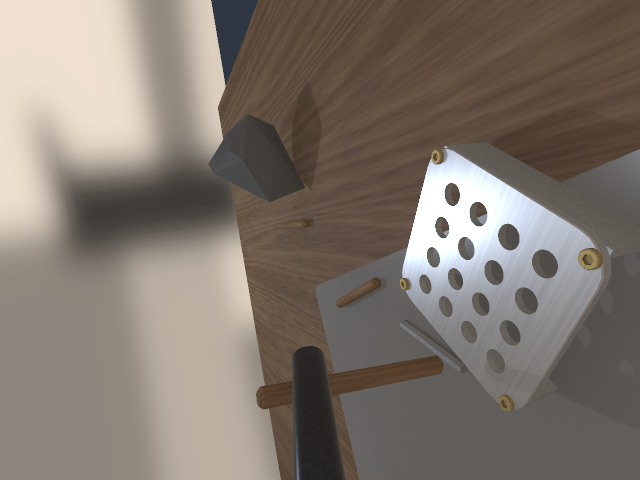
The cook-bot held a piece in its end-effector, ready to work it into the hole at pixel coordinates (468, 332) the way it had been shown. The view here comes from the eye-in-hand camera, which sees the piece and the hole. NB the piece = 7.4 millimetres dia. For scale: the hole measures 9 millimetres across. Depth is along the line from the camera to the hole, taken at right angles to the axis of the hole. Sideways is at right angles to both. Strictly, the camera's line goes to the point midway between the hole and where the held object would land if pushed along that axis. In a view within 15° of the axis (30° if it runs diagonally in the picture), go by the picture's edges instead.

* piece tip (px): [439, 364]
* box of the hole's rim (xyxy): [461, 320, 477, 343]
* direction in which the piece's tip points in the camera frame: [0.92, -0.04, 0.39]
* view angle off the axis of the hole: 53 deg
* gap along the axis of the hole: 11.1 mm
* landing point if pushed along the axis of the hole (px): [461, 357]

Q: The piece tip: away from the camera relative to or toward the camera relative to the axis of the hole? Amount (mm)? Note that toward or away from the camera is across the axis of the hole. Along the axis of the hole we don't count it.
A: away, 11.0 mm

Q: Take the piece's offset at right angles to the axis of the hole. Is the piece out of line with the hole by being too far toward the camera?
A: No

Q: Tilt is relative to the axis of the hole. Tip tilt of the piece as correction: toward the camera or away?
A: As correction, the tip should be tilted 3° toward the camera.

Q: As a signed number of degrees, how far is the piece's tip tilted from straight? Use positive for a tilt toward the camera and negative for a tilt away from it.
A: -3°

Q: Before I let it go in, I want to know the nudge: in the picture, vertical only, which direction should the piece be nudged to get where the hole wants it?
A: Up

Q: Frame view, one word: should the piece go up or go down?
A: up

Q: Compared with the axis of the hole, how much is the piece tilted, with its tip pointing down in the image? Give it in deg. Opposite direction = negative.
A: 6

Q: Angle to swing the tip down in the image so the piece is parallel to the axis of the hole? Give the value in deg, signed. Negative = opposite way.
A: -6
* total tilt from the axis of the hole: 7 deg
